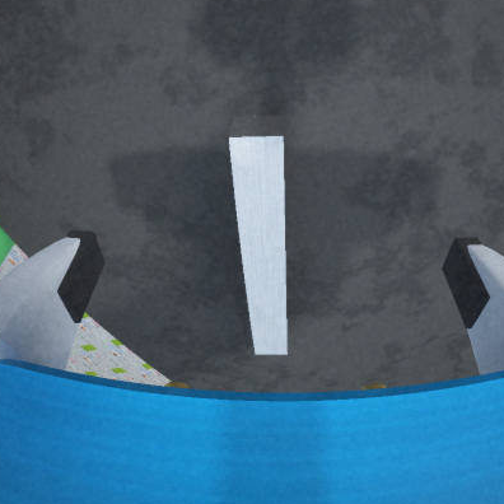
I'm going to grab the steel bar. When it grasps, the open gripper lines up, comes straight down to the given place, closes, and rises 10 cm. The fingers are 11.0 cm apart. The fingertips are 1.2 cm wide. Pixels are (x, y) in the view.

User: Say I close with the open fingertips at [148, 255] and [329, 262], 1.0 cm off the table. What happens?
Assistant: It's held firmly, and lifts cleanly.
